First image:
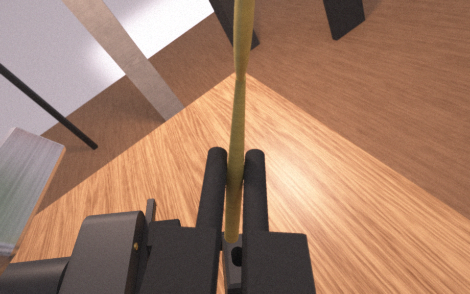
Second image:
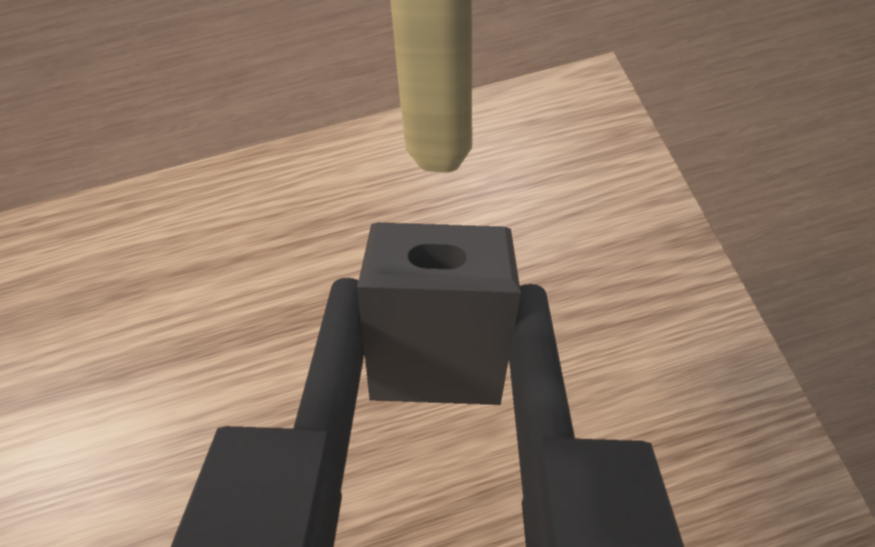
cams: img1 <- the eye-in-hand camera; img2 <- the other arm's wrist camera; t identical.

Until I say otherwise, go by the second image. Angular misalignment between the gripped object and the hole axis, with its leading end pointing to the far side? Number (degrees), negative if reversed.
-1
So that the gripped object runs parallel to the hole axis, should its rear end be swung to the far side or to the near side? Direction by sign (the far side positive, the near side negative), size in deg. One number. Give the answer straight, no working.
-1
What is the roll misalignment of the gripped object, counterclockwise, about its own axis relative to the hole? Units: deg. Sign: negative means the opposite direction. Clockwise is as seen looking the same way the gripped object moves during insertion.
-12
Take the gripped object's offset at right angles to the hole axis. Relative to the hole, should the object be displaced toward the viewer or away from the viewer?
Away from the viewer
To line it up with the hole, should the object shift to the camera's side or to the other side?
the other side
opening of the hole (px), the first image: [238, 256]
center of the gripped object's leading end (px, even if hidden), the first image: [231, 237]
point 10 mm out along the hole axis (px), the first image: [239, 249]
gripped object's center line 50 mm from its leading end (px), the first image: [235, 177]
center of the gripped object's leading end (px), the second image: [439, 166]
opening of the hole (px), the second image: [437, 256]
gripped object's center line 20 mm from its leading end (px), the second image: [433, 53]
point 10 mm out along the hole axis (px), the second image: [438, 219]
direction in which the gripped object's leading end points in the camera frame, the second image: [0.05, 0.77, 0.63]
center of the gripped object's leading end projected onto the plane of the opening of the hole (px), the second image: [436, 270]
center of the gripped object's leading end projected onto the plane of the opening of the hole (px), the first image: [230, 257]
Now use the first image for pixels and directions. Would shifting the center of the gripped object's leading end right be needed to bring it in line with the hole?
yes
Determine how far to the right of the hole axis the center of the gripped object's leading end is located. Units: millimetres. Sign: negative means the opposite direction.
-5.1
